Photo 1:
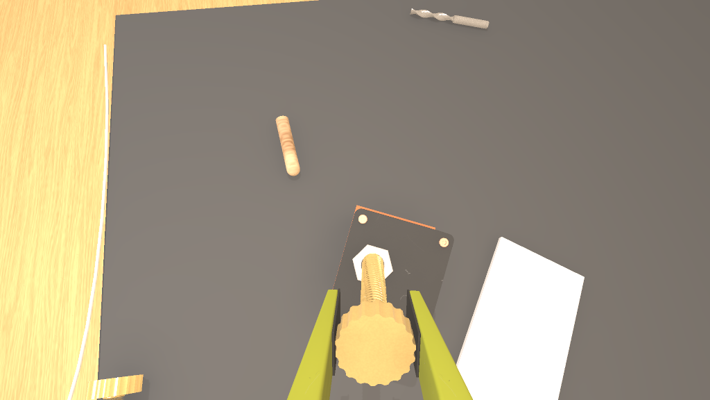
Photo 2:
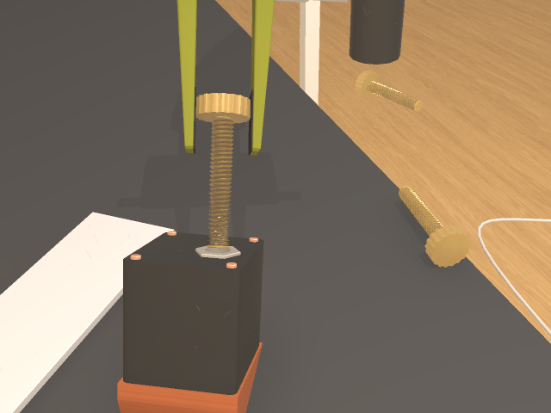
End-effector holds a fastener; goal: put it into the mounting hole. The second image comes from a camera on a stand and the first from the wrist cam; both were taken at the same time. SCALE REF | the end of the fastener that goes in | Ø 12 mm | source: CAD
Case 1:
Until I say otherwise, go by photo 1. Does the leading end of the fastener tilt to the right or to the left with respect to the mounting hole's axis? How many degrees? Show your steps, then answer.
Leading end at (372, 262)
50 mm back along its center line: (373, 309)
If it were straight, that would be at (375, 281)
The difference has a component of 1.9 px to the left
At about 2.36 px/mm, that's 1.9 / 2.36 = 0.8 mm
Its tail end leans asin(0.8 / 50) = 1° that way, so its leading end points to the right
Answer: 1 deg right

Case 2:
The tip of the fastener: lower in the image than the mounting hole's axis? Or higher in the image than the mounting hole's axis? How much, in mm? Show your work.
Leading end at (372, 262), mounting hole at (372, 265)
Gap along the axis ≈ 1.5 mm
Pushed straight in, it lands at (372, 262)
Its miss has a component of 3.3 px toward the top of the picture
Scale that way ≈ 1.77 px/mm
Offset = 3.3 / 1.77 = 1.9 mm
Answer: 1.9 mm higher

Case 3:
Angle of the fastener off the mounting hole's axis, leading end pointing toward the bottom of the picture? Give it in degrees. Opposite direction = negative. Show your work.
Leading end at (372, 262)
50 mm back along its center line: (373, 309)
If it were straight, that would be at (375, 281)
The difference has a component of 29.4 px toward the bottom of the picture
At about 2.37 px/mm, that's 29.4 / 2.37 = 12.4 mm
Its tail end leans asin(12.4 / 50) = 14° that way, so its leading end points toward the top of the picture
Answer: -14
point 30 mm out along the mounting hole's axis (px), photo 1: (374, 275)
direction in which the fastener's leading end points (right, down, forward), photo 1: [0.04, -0.23, 0.97]
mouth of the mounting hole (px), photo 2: (218, 249)
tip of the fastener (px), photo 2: (218, 247)
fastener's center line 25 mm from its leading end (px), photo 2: (220, 199)
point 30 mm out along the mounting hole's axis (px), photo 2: (219, 192)
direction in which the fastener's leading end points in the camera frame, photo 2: [-0.03, 1.00, -0.07]
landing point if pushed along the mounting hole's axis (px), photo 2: (218, 250)

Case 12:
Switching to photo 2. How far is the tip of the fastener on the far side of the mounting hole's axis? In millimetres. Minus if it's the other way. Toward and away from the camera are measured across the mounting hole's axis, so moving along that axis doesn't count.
-1.9

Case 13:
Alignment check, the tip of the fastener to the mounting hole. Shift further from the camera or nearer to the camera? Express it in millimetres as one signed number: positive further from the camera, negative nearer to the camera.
1.9

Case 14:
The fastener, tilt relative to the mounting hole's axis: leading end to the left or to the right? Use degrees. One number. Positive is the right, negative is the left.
0
